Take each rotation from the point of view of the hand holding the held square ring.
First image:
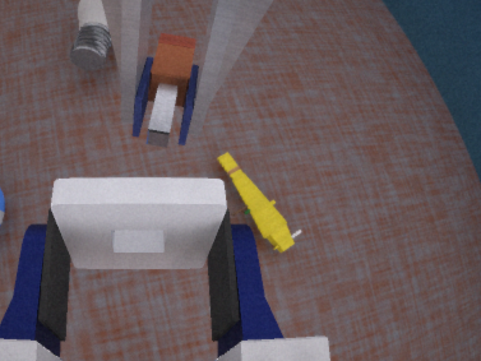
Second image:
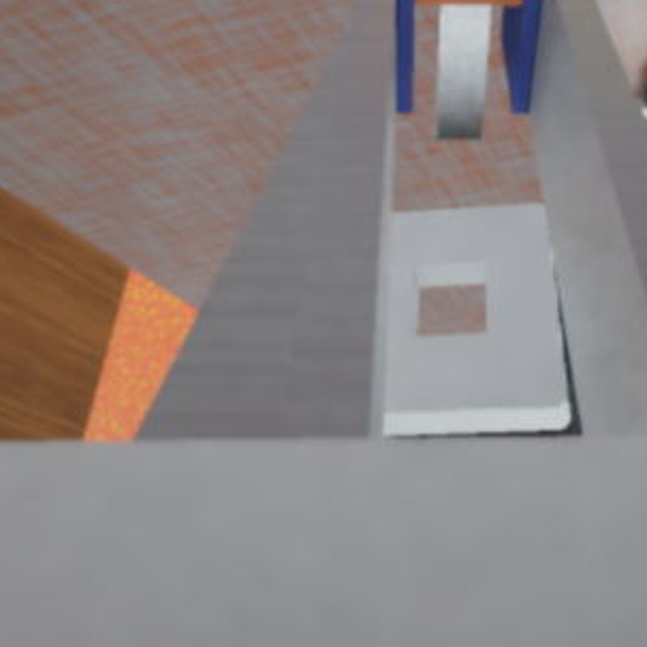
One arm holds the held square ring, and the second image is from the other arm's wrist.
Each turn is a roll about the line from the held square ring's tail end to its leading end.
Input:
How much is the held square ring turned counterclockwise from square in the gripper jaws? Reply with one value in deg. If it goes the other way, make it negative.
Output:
0
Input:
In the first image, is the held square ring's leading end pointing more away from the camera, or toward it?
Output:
Away
